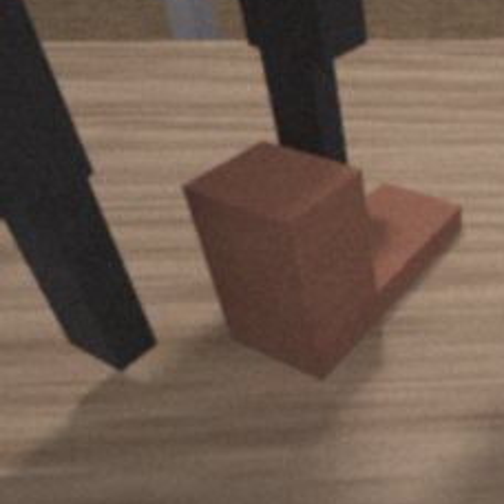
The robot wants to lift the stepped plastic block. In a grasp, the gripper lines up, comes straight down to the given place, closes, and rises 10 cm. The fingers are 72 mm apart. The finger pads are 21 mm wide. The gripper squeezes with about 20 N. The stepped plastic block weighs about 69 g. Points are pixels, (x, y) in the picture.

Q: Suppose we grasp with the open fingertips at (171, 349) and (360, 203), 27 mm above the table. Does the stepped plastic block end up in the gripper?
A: Yes
